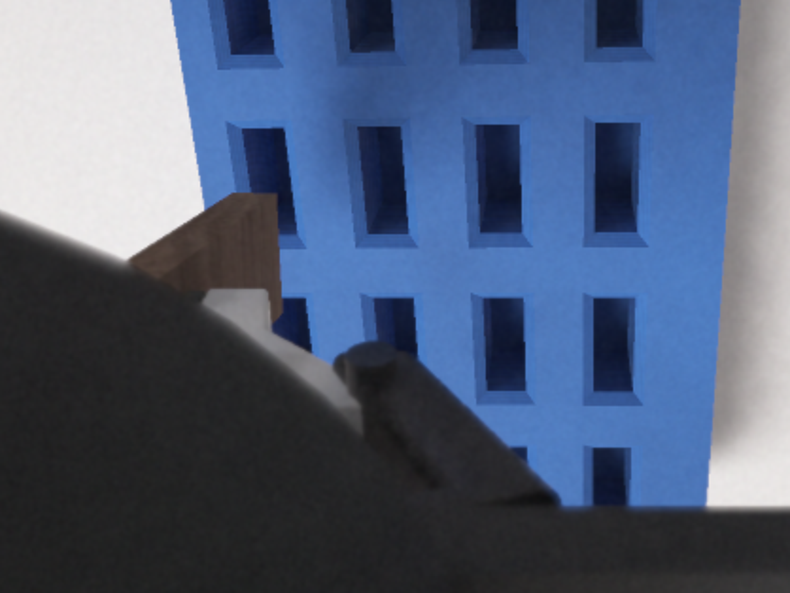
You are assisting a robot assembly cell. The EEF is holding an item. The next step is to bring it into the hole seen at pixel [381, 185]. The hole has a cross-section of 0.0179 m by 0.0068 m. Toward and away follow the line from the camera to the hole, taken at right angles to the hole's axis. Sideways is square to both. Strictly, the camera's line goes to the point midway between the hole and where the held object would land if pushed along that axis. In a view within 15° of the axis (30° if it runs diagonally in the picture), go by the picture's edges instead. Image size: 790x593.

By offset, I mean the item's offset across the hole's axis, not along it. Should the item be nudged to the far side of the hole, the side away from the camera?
No
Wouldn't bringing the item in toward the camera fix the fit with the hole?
Yes
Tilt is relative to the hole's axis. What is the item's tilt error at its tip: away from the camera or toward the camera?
The tip is off by 5° away from the camera.
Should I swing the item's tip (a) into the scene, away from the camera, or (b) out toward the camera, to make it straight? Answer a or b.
b
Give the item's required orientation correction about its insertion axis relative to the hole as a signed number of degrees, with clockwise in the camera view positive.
-2°
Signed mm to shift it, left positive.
-10.1 mm
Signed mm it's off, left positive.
10.1 mm
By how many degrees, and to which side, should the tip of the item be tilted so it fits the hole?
6° to the left
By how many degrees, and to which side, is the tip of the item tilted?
6° to the right
